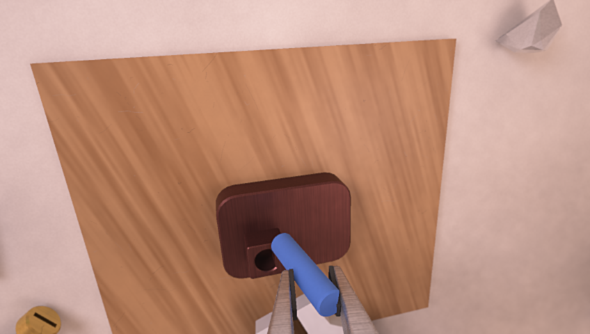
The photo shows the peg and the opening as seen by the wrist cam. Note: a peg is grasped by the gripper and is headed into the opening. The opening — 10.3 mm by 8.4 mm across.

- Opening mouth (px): (267, 260)
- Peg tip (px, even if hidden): (281, 243)
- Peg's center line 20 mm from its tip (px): (304, 271)
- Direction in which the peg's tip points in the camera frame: [-0.42, -0.29, 0.86]
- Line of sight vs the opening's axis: 35.6°
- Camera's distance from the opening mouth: 14.5 cm
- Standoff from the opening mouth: 4.7 mm
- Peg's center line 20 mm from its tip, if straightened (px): (293, 274)
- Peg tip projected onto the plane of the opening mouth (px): (279, 236)
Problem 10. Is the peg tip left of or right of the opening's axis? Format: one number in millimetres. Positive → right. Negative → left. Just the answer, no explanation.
7.5
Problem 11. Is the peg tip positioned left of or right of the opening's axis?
Right
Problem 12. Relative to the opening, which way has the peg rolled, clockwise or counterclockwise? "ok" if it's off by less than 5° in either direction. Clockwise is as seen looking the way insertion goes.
Clockwise
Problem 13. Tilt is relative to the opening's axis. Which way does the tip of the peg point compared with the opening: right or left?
Left
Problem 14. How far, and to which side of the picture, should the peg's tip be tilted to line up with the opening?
11.0° to the right
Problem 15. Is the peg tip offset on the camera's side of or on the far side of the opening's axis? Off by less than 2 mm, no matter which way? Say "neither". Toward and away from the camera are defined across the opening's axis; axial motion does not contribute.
Camera's side
